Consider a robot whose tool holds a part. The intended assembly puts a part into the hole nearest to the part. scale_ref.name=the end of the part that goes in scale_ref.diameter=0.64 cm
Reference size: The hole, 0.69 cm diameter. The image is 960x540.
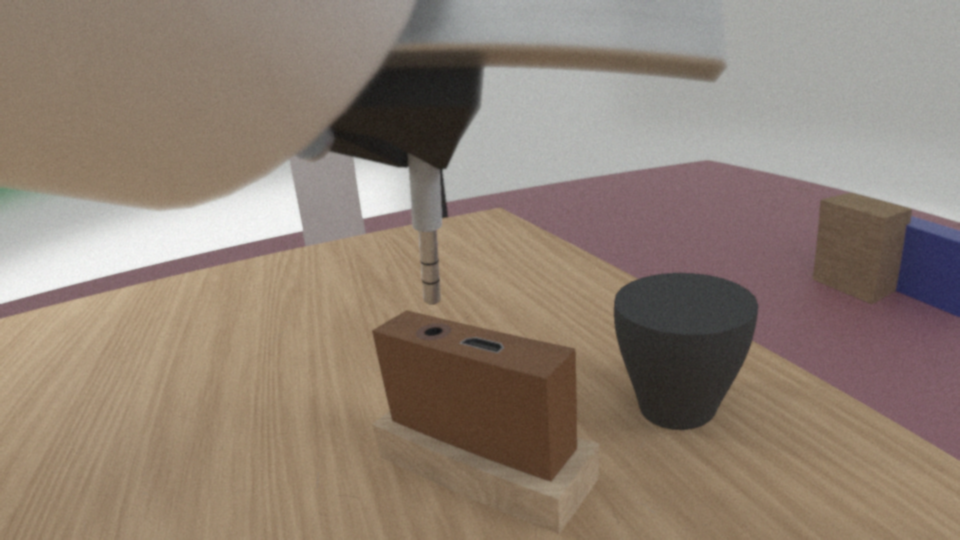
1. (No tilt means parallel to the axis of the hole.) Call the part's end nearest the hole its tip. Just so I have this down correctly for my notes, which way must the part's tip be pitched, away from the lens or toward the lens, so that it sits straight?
Toward
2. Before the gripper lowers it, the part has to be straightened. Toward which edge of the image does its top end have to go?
Left
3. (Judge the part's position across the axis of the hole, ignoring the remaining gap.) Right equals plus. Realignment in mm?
-1.2 mm
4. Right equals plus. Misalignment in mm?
1.2 mm
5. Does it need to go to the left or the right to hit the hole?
left
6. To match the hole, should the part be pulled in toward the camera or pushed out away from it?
Pulled in
